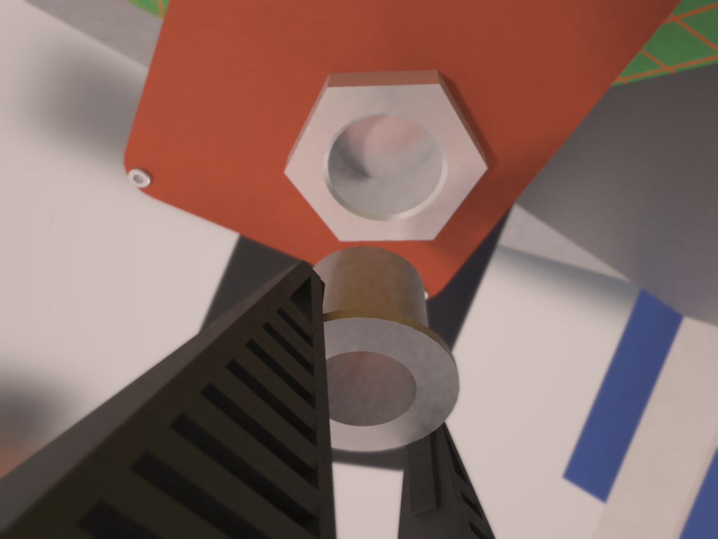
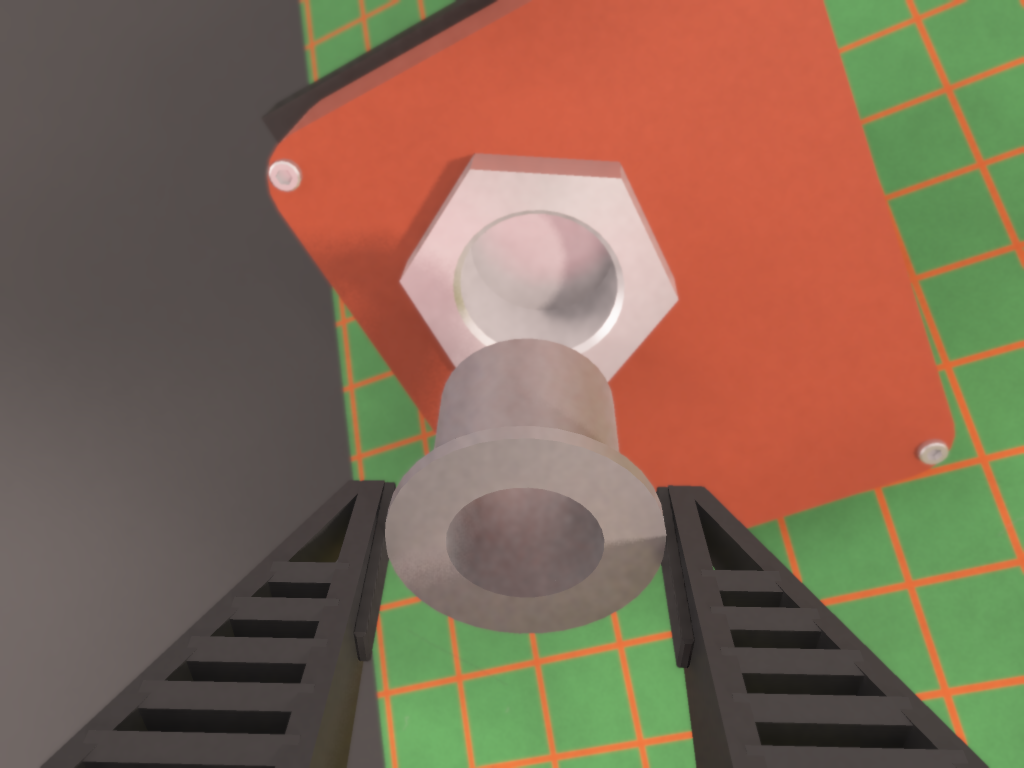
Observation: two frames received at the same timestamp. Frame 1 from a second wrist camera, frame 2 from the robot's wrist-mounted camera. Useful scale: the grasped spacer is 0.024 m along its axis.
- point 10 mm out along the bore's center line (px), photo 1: (384, 192)
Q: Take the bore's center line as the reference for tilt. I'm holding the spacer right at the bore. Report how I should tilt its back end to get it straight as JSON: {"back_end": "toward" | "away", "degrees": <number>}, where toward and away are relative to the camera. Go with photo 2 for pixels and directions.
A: {"back_end": "toward", "degrees": 3}
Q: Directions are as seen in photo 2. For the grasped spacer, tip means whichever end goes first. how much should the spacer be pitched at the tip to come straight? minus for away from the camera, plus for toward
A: -3°
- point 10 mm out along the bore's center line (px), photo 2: (535, 318)
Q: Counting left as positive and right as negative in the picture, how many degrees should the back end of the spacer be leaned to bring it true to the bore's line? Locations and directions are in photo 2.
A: 3°
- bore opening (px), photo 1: (384, 170)
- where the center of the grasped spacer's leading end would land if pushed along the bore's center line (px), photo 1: (369, 178)
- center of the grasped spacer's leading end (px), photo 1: (364, 295)
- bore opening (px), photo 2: (538, 290)
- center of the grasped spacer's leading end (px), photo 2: (527, 410)
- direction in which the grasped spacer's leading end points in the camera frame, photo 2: [0.02, -0.60, 0.80]
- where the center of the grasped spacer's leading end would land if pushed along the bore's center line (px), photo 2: (539, 268)
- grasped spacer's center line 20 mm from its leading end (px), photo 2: (525, 517)
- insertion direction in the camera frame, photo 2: [0.07, -0.56, 0.83]
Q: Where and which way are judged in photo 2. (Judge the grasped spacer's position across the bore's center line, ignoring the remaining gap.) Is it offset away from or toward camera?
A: Toward
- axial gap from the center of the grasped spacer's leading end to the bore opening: 43.0 mm
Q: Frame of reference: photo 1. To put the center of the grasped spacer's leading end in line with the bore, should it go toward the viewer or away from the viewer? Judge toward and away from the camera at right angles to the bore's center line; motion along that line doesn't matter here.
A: toward
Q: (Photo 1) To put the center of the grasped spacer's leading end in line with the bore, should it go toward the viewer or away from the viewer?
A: toward
